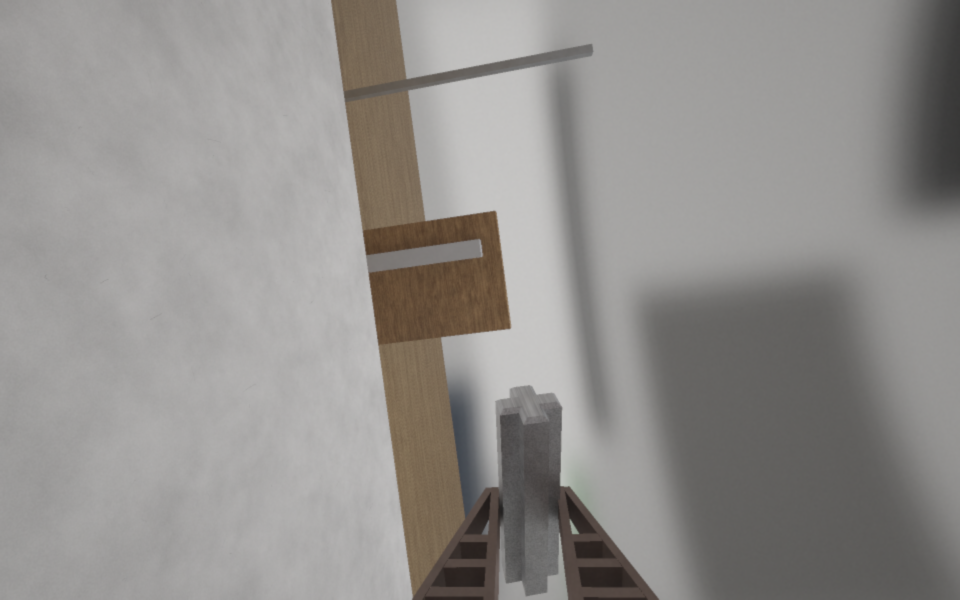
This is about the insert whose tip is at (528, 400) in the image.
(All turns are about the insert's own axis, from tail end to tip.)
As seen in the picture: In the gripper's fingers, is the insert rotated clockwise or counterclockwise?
counterclockwise
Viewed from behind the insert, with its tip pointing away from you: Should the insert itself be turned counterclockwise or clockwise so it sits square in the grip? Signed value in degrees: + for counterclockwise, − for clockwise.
+12
